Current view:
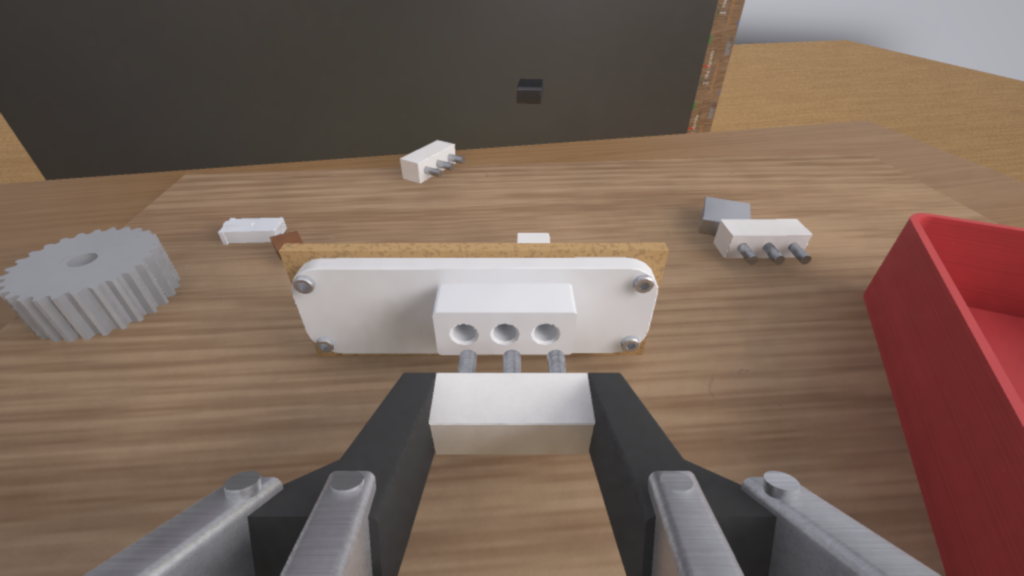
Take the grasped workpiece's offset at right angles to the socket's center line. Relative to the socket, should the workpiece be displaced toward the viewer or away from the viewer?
Away from the viewer
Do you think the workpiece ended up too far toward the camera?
Yes
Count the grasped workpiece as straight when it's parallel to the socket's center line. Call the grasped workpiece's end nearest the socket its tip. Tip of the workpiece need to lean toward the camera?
No
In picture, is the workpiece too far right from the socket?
Yes
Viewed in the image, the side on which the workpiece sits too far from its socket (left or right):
Right
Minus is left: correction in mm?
-2 mm
